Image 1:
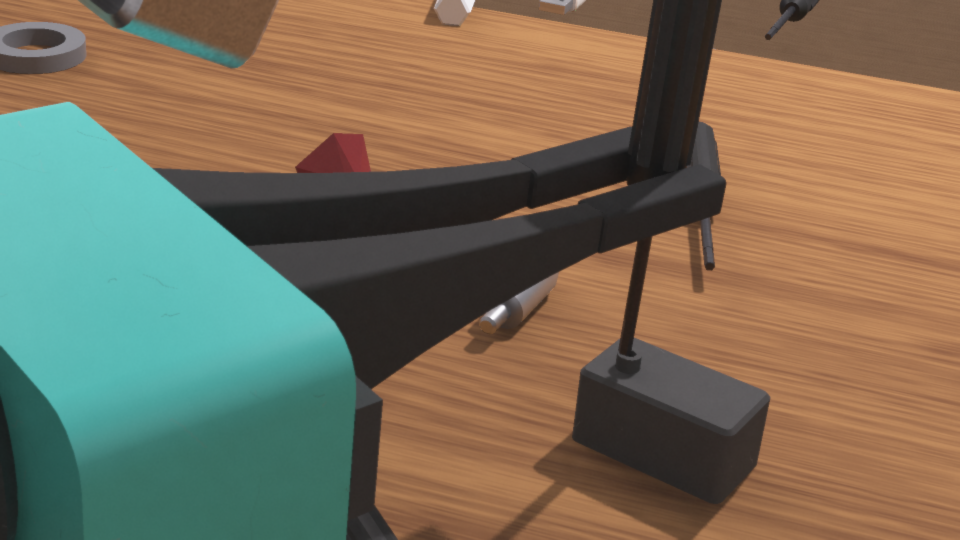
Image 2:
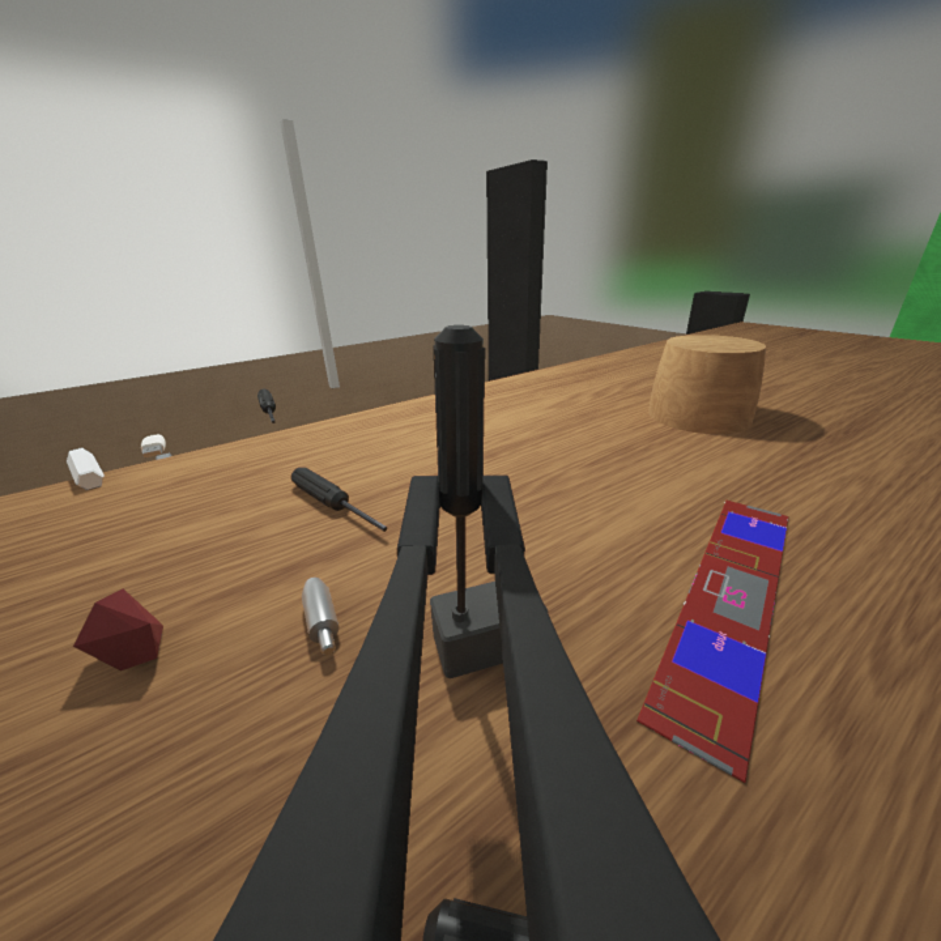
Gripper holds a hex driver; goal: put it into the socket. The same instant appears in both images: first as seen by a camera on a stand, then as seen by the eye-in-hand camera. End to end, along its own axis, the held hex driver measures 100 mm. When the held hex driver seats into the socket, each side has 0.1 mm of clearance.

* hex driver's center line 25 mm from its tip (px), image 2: (461, 556)

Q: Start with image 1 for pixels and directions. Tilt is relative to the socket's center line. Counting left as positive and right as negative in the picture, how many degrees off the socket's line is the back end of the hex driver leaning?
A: -2°

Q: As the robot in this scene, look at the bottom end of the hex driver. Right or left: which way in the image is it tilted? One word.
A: left

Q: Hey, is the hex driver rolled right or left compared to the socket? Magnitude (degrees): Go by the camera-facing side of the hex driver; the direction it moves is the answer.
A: Unclear from this view: probably between 31° left and 3° right. I'd look again from closer, or from another side.
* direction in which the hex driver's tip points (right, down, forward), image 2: [0.00, 0.89, 0.45]
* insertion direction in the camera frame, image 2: [0.03, 0.89, 0.46]
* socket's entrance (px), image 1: (629, 353)
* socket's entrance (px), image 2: (459, 608)
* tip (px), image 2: (461, 610)
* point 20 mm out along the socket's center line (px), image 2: (457, 566)

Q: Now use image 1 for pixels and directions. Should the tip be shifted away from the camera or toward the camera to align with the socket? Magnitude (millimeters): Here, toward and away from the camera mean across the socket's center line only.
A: 2.5 mm away

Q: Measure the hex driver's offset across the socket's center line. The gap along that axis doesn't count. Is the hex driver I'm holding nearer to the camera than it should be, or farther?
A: It's nearer than it should be.
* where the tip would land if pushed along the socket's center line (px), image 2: (461, 613)
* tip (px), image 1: (624, 352)
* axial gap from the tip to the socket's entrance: 1.5 mm
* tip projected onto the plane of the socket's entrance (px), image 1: (623, 357)

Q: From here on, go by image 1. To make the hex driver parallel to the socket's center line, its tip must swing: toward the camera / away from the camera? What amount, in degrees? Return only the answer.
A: 1° toward

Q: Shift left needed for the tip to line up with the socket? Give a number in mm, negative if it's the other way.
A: -1.3

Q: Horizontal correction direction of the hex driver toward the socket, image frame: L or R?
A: R

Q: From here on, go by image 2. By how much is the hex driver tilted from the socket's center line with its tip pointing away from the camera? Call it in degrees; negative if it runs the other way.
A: 0
